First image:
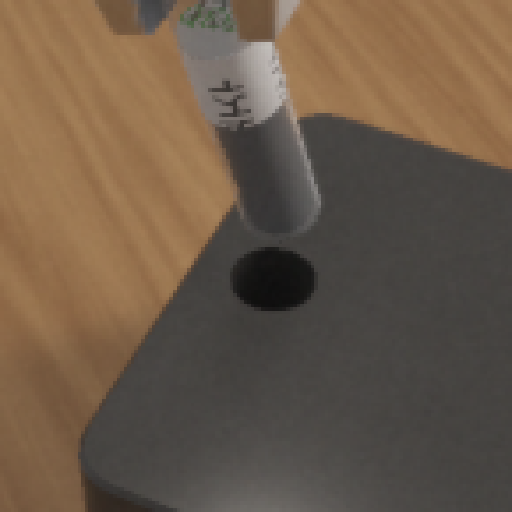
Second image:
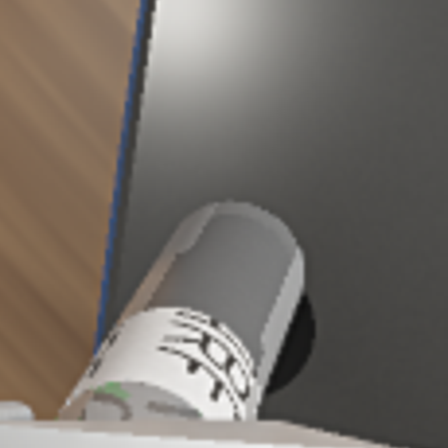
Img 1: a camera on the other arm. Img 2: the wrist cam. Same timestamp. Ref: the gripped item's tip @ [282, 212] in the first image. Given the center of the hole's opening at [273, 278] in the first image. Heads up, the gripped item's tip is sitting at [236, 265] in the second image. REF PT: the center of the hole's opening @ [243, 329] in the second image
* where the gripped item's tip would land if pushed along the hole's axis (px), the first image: [280, 246]
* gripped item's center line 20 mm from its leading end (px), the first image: [256, 135]
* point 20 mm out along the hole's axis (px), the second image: [252, 369]
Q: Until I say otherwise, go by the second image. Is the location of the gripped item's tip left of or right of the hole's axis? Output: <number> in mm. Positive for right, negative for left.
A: -0.8
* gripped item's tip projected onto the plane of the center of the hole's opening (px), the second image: [233, 253]
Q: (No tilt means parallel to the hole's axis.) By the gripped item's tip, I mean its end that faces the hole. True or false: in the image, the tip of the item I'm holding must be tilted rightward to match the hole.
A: False
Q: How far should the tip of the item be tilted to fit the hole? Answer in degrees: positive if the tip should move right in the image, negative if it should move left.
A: -12°
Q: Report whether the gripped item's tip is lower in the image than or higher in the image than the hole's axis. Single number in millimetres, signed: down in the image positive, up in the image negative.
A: -7.7
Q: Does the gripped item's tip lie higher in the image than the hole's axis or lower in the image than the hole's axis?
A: higher
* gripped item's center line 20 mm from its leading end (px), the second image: [197, 342]
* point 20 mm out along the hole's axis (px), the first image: [278, 193]
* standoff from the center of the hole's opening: 8.3 mm
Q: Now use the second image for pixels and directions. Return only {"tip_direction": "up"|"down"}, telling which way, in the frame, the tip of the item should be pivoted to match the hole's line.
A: {"tip_direction": "down"}
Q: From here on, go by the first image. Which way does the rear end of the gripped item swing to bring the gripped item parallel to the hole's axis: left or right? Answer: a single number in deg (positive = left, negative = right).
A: -14
